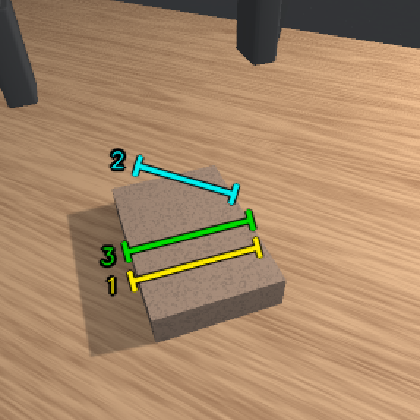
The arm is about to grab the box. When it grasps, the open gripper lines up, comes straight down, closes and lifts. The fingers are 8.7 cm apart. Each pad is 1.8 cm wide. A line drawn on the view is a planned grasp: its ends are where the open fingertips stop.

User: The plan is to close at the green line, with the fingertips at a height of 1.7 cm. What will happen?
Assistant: It's held firmly, and lifts cleanly.
